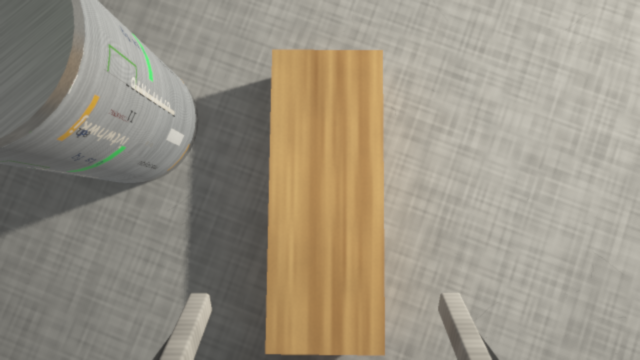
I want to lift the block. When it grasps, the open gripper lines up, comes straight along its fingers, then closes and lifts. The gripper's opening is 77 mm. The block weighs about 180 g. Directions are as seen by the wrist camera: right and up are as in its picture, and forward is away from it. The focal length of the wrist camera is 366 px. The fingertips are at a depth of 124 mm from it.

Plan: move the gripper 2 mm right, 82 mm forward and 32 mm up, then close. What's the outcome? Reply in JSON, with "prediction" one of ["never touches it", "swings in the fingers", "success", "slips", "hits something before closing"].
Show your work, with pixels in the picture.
Open fingertips: (256, 196) and (394, 195)
Their height above the table: 10 mm
Way in: clear.
The fingers overlap it by 30 mm from their tips.
Width at the pads: 56 mm
Once gripped, the pads press on it head-on.
Weight: about 180 g
Center of mass: (326, 197)
The pads can hold that.
Answer: {"prediction": "success"}

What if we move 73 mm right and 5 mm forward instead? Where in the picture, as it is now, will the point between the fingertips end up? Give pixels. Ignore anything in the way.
(531, 296)

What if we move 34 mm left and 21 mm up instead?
(223, 239)

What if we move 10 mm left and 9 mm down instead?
(293, 327)

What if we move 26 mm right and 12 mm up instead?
(401, 266)

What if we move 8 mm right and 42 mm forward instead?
(340, 270)

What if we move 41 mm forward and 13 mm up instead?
(323, 242)

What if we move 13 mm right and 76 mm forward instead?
(346, 255)
